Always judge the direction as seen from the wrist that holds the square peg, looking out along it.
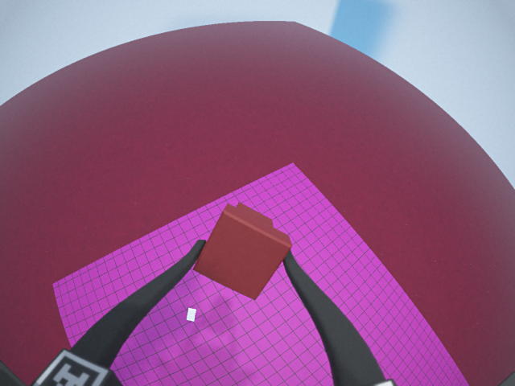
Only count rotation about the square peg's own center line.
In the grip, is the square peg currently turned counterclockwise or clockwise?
Clockwise
